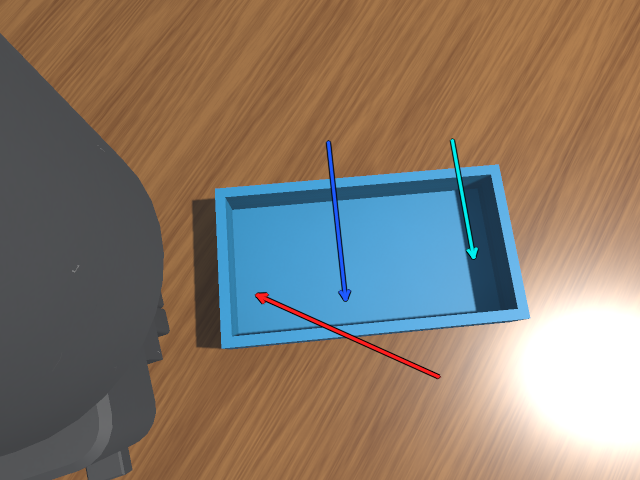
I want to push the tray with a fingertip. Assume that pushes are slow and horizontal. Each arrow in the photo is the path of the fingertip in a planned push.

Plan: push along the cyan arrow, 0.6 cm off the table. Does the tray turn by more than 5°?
Yes
